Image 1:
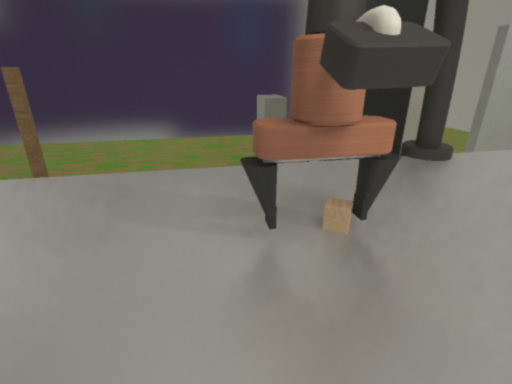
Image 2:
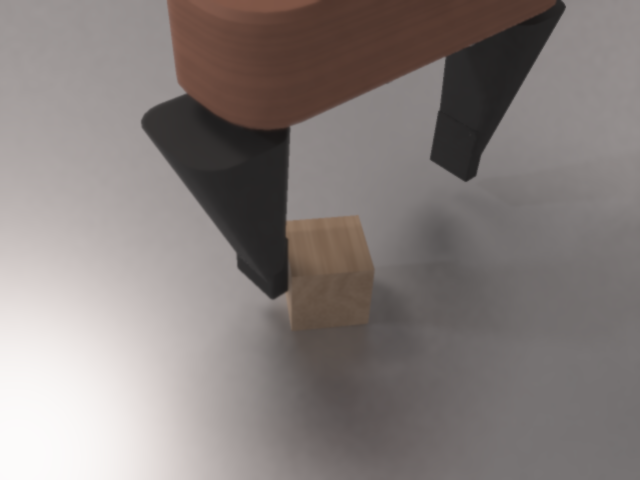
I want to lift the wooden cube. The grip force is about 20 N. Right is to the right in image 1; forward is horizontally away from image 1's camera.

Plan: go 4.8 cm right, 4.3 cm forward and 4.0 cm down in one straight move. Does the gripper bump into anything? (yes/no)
yes
